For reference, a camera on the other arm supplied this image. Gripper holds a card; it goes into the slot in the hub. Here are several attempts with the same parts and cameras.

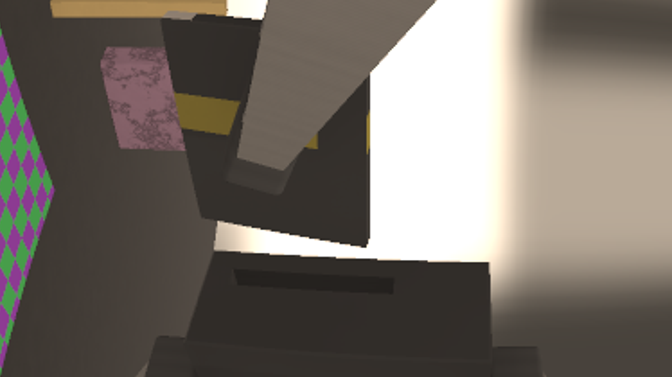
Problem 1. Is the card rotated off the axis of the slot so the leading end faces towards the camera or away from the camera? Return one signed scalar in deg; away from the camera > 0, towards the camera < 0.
0.9
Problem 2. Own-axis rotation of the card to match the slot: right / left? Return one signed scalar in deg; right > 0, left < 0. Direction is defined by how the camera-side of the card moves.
7.1
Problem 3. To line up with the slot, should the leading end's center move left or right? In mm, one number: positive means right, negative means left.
2.3
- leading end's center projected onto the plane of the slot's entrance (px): (294, 283)

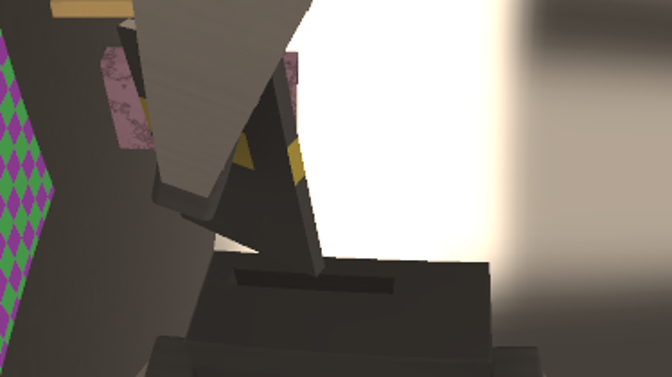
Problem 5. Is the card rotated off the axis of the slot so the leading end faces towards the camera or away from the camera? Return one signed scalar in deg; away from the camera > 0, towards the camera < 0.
-0.7
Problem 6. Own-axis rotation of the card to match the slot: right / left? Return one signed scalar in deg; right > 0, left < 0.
25.0
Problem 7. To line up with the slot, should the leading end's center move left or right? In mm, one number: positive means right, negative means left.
7.3
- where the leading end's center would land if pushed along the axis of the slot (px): (262, 293)

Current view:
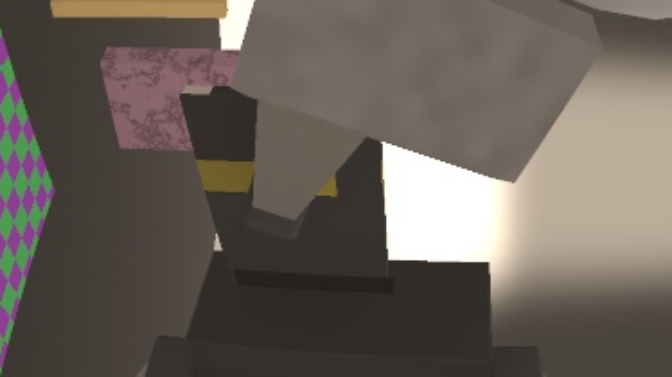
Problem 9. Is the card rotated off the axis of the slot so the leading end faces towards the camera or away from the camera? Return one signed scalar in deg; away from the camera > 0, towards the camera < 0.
0.0
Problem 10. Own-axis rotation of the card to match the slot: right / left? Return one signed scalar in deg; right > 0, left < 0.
0.0
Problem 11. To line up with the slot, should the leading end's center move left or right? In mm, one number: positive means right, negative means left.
0.1
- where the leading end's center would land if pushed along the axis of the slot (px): (309, 279)

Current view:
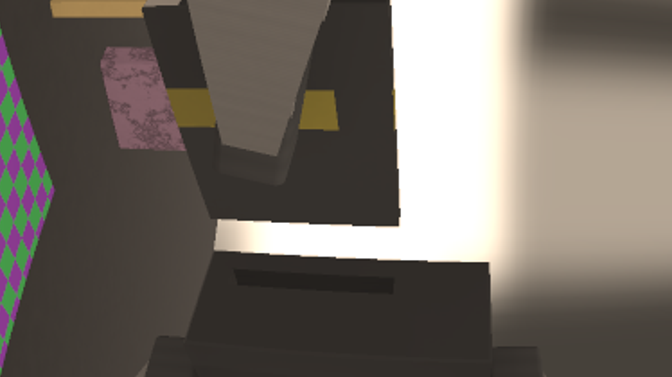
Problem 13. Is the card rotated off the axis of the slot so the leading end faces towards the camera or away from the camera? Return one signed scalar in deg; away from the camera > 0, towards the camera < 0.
5.1
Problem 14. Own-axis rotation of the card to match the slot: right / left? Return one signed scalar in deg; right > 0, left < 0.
0.0
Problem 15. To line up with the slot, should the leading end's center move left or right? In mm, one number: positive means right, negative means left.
-0.7
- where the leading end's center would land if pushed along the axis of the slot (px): (319, 309)

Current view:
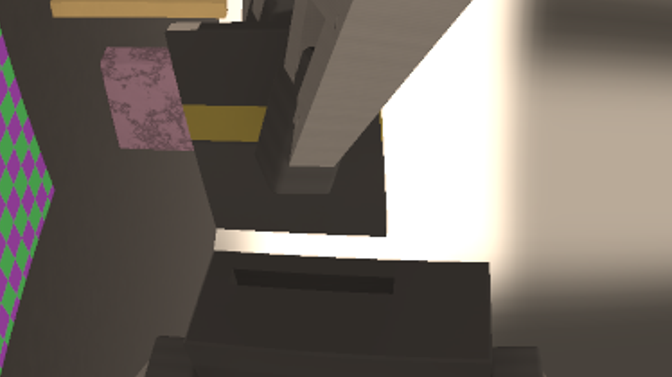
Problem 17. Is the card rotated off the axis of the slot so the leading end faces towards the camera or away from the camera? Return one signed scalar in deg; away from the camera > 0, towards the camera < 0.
0.1
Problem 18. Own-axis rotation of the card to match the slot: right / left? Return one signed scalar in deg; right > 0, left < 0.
0.0
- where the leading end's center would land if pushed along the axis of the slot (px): (310, 280)

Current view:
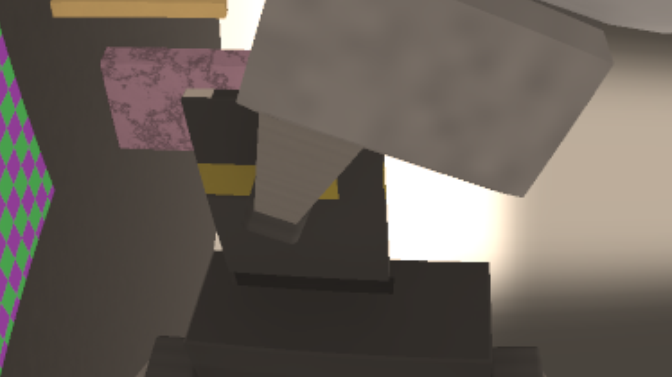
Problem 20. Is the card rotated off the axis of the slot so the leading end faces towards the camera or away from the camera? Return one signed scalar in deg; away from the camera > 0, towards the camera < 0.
0.0
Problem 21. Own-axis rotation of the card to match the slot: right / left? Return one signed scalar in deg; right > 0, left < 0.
0.0
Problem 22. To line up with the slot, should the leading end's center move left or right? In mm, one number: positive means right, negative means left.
0.0
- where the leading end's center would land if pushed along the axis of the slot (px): (310, 281)

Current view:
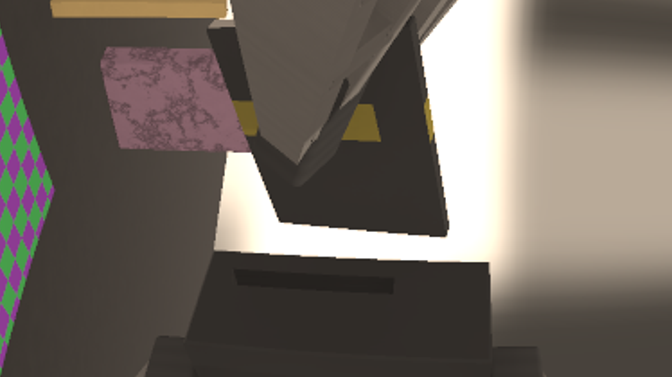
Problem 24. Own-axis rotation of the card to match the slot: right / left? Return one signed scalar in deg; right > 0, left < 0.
10.7
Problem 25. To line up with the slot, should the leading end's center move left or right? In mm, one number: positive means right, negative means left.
-8.3
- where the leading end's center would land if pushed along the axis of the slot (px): (366, 283)

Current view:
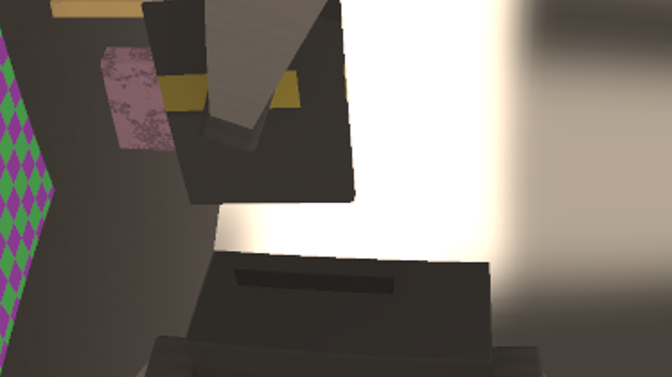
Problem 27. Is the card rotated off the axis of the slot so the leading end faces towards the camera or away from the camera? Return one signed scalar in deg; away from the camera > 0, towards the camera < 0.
-2.8
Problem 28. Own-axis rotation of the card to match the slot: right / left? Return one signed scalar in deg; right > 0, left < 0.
-4.6
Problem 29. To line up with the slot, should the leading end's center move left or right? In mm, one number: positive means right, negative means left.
3.2
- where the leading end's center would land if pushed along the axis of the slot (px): (283, 256)
